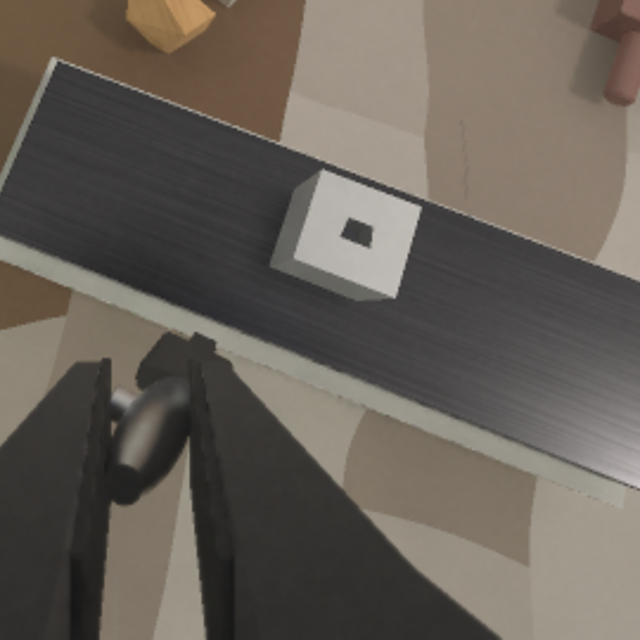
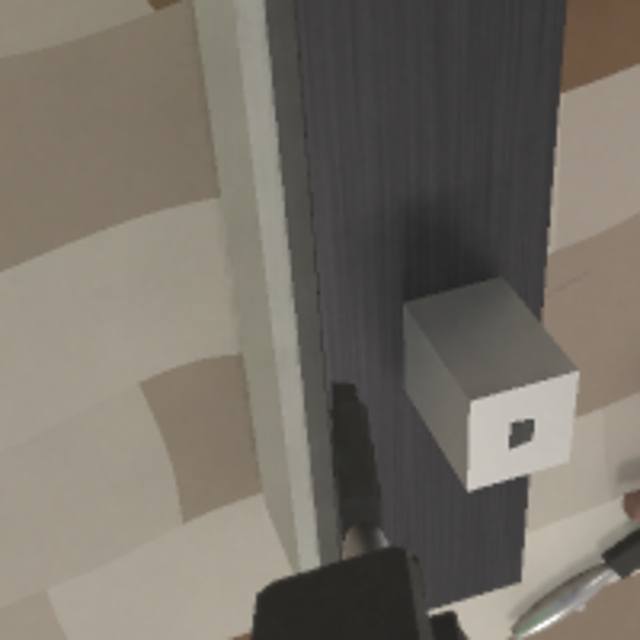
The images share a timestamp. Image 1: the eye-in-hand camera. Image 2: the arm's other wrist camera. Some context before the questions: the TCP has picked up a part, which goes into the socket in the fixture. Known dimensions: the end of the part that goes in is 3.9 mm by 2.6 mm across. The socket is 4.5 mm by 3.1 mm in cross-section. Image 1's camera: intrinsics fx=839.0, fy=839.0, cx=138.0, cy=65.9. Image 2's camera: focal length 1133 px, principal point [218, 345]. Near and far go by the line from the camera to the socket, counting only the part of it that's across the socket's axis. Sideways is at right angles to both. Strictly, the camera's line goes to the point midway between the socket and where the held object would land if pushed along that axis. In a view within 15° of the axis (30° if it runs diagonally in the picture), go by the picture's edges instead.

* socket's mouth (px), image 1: [358, 232]
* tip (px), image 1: [202, 345]
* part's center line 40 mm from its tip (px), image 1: [142, 451]
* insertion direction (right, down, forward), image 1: [-0.02, 0.29, 0.96]
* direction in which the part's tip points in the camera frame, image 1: [0.20, 0.10, 0.97]
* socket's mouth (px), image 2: [521, 432]
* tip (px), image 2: [343, 396]
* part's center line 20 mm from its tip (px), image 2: [362, 523]
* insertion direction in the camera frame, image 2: [-0.26, -0.60, 0.76]
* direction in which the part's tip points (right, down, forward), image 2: [0.01, -0.53, 0.85]
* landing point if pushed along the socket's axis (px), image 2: [336, 384]
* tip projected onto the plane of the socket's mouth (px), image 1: [201, 344]
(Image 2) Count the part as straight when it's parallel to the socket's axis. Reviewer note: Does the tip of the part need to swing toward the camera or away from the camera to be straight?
The tip needs to swing 13.6° toward the camera.
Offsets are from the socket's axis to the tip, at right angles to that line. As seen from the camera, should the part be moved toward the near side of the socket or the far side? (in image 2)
far
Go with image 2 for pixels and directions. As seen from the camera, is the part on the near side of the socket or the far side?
near
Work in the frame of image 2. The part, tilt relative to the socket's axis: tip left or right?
right
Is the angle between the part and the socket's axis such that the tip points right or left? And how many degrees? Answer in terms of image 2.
right, 10.2°
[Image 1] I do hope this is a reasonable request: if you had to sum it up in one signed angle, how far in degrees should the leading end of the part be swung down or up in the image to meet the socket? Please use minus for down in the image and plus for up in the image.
-10.6°
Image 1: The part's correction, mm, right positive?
22.2 mm
